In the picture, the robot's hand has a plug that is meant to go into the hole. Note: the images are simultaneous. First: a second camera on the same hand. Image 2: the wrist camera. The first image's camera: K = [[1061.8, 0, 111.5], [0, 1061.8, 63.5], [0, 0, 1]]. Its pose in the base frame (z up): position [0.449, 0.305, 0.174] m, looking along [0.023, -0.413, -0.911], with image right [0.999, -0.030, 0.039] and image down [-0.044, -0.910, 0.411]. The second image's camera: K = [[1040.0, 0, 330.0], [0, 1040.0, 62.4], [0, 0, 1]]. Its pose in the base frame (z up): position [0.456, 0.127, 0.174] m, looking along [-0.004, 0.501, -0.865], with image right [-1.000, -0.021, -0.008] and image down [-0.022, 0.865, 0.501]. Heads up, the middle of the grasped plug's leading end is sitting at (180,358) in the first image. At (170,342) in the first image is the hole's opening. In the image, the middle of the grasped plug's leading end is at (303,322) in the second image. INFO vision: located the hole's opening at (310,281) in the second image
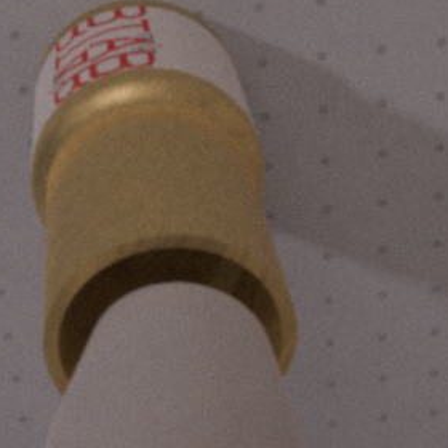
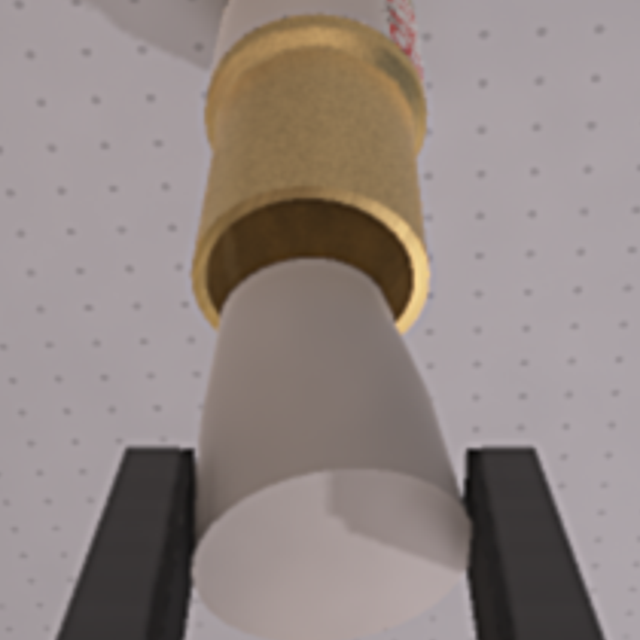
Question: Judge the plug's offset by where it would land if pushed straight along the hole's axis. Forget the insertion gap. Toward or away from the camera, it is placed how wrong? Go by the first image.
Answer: Too much toward the camera
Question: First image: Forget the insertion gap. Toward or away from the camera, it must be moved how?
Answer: Away from the camera
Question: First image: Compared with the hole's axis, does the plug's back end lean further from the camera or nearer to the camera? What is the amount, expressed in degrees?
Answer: 2° nearer
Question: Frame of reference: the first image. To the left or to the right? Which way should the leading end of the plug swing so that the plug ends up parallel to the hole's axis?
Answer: left
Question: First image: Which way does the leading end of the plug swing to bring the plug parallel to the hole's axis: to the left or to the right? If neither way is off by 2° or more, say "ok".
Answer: left
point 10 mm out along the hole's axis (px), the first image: (178,399)
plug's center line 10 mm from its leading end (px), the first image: (177,419)
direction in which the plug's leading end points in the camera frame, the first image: [0.09, -0.40, 0.91]
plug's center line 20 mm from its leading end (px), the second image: (320,453)
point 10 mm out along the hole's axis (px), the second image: (307,337)
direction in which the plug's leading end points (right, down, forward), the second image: [-0.12, -0.52, 0.85]
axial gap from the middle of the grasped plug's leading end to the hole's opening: 5.4 mm
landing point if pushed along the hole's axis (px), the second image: (304,292)
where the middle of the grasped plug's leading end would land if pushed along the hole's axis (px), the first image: (175,329)
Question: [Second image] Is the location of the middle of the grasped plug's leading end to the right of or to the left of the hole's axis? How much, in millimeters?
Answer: 0.6 mm left
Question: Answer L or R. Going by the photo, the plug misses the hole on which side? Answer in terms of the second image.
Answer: L
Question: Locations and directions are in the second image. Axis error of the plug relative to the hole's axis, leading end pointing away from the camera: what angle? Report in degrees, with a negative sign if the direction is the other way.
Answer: -1
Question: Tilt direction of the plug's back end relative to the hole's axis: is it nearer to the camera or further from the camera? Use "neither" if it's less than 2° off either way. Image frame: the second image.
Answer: neither
